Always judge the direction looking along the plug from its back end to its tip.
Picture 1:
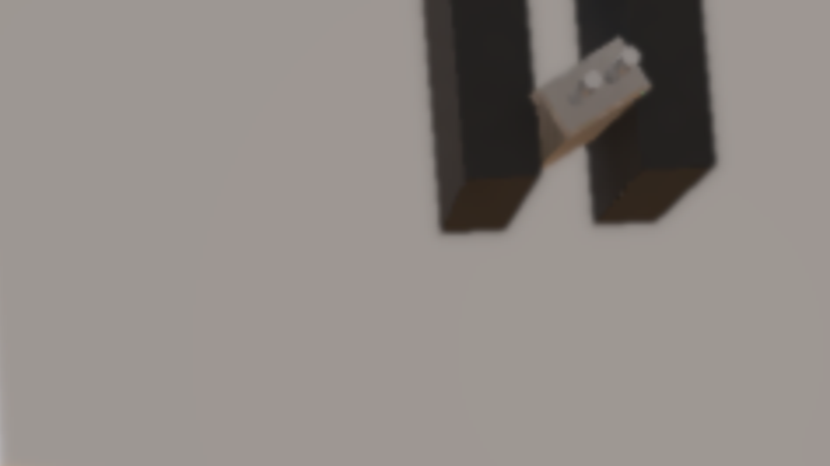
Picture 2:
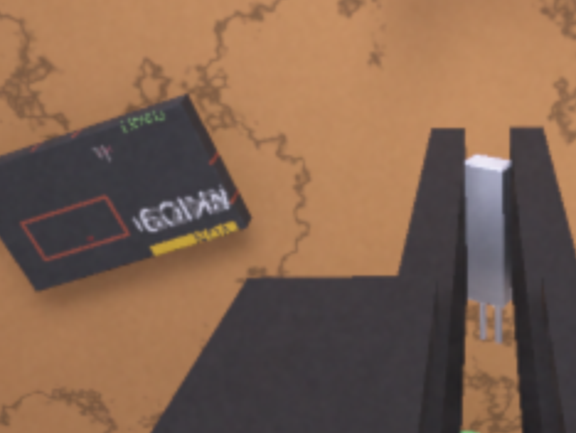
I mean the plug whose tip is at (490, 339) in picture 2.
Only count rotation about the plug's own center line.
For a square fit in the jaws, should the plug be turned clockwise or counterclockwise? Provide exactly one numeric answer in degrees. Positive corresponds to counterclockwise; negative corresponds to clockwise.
29

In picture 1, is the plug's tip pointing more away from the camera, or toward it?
toward
